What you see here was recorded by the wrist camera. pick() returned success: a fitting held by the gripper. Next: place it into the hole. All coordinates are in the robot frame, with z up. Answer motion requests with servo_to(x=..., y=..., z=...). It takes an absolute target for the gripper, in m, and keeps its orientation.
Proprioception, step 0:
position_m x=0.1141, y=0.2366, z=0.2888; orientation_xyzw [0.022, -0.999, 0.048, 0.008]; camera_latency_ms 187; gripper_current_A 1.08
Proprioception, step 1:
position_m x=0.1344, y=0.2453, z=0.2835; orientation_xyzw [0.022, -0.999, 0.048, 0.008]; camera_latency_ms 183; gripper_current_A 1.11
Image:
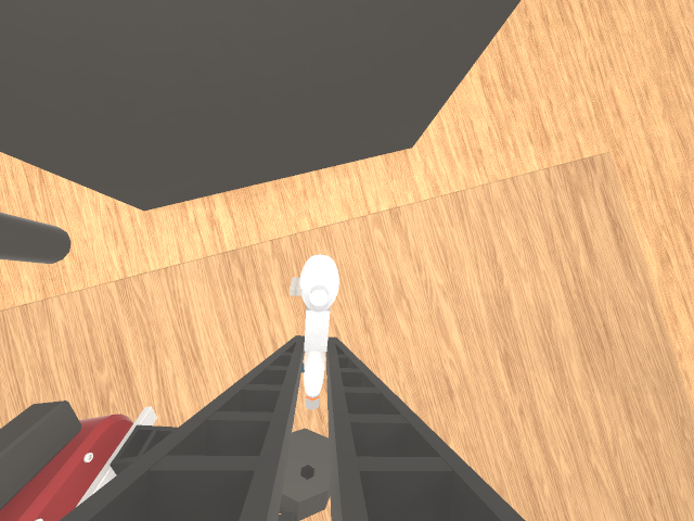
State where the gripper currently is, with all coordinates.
x=0.1344, y=0.2453, z=0.2835
